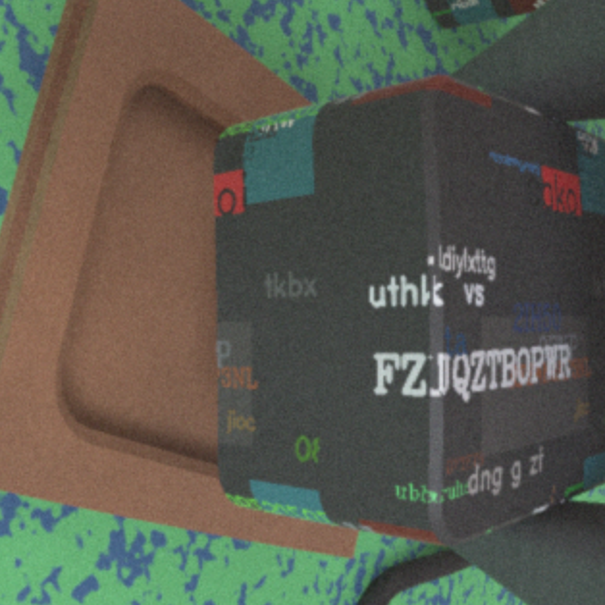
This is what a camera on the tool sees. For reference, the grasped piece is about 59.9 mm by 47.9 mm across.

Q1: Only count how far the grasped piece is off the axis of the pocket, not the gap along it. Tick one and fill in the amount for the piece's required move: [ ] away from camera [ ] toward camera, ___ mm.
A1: Toward camera, 4.3 mm

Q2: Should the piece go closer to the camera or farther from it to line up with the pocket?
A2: Closer

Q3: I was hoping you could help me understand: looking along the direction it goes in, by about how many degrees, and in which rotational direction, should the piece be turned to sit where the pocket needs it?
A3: 18° clockwise

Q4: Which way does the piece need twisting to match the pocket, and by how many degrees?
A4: Clockwise, 18°

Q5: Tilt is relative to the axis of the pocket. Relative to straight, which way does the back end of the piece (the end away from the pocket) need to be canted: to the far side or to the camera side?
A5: Far side

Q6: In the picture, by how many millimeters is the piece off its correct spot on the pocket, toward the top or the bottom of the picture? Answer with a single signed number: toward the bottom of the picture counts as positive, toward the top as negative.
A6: +1.6 mm

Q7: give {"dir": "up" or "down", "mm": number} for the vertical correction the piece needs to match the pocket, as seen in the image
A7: {"dir": "up", "mm": 1.6}
